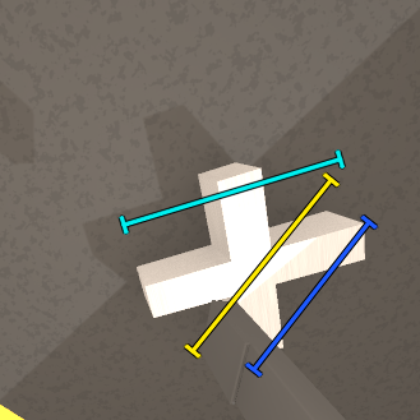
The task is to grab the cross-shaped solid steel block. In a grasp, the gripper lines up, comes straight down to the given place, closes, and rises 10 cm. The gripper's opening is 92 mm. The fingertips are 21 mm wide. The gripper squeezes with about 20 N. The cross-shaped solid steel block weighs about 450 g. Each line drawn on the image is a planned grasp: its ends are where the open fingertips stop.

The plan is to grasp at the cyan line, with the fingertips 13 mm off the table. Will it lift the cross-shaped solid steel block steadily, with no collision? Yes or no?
Yes
